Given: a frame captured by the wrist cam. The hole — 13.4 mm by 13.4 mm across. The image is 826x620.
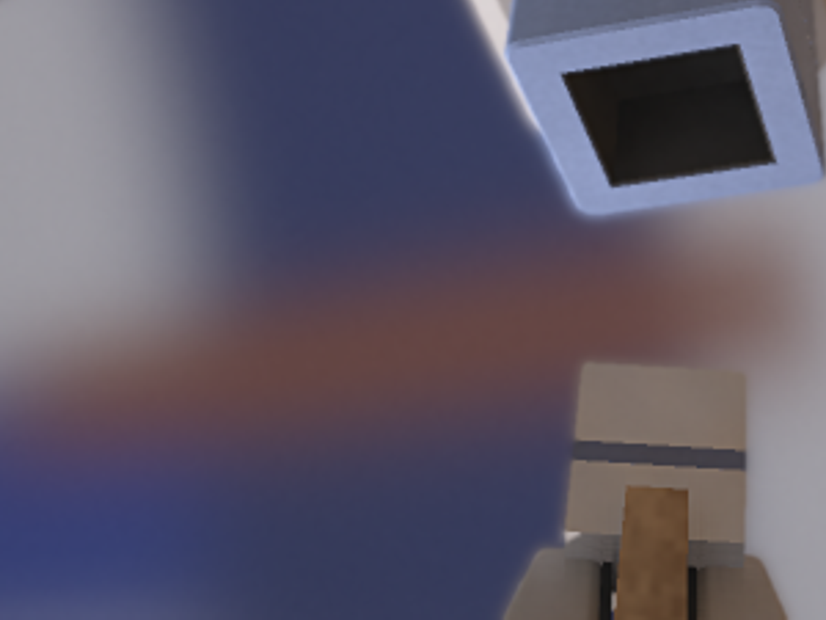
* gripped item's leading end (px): (662,406)
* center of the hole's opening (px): (671,119)
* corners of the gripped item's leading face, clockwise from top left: (585,361), (743,370), (734,448), (588,439)
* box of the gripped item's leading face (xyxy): [585, 361, 743, 448]
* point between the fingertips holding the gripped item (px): (648,580)
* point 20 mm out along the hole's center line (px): (666,338)
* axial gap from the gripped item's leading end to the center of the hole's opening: 19.0 mm
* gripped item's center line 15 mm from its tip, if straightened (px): (658,611)
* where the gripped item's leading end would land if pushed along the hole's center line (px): (667,202)
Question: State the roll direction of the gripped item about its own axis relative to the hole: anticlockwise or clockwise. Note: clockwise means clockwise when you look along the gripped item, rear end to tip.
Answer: clockwise
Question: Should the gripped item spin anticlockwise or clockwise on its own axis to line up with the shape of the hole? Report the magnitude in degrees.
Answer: anticlockwise, 16°
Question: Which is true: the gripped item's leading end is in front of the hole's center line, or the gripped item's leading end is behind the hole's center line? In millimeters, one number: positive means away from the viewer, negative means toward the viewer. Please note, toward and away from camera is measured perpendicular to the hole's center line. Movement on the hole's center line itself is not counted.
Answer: 10.3
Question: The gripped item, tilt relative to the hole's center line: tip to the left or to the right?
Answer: right
